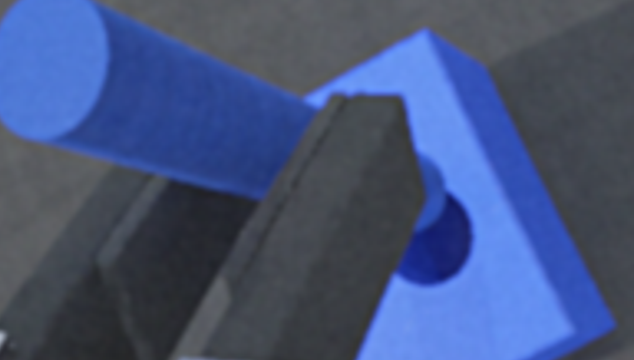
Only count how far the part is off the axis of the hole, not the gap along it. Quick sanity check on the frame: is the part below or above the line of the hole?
Above
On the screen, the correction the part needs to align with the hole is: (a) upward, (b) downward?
(b) downward
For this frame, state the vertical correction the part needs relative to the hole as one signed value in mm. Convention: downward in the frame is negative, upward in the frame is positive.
-5.6 mm
